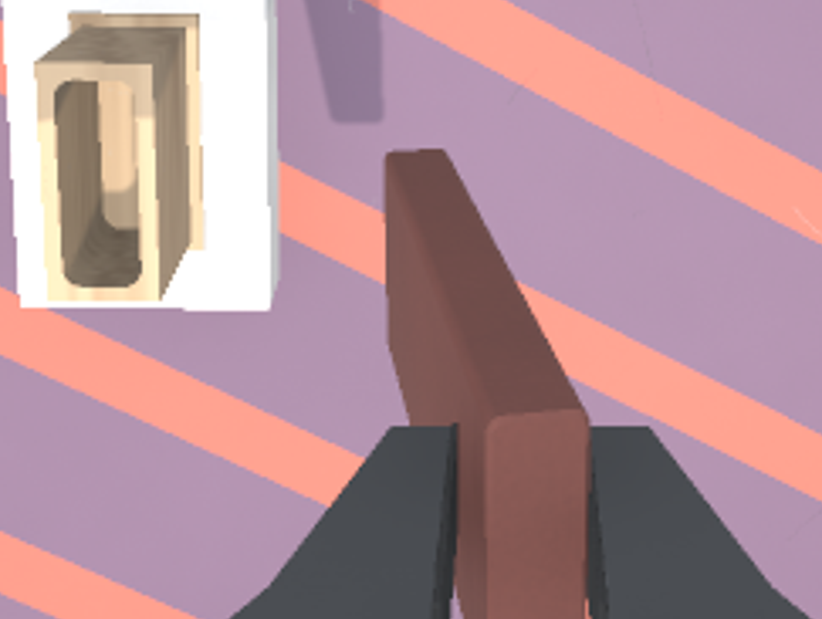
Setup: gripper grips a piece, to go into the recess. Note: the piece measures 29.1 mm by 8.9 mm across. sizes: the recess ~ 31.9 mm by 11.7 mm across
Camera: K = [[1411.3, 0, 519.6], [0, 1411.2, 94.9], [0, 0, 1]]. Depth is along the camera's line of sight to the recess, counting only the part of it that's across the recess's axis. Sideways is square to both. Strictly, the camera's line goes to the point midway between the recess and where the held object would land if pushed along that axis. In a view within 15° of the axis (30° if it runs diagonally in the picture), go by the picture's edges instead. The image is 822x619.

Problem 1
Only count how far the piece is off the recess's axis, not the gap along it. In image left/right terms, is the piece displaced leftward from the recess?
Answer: No

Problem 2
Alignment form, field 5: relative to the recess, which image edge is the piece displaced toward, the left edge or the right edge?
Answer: Right edge

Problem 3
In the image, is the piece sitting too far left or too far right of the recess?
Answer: Right

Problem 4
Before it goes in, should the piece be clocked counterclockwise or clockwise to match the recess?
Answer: clockwise

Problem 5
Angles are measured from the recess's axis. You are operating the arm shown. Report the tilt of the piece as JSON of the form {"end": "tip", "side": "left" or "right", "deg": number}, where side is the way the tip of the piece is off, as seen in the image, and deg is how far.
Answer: {"end": "tip", "side": "left", "deg": 8}
